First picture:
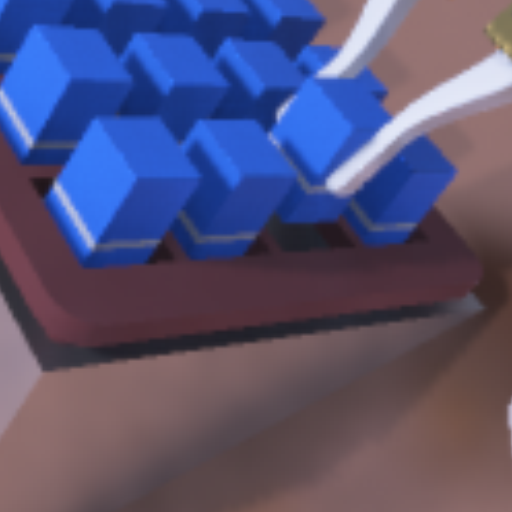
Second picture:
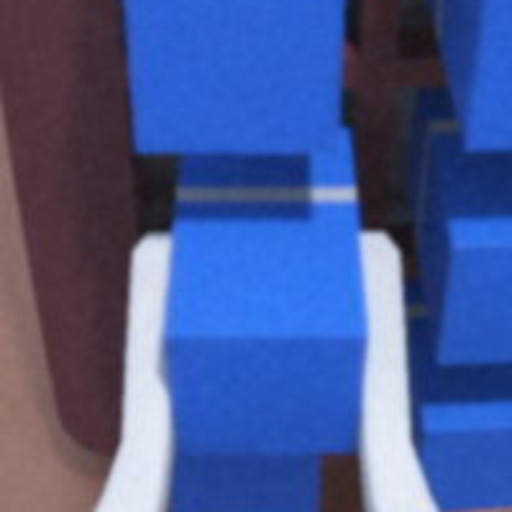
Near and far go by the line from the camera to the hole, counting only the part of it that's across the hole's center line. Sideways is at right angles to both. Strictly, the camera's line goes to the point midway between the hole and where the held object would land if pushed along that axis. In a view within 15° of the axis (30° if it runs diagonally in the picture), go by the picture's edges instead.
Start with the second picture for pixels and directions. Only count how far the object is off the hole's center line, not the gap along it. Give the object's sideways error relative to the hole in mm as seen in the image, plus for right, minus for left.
+2.2 mm
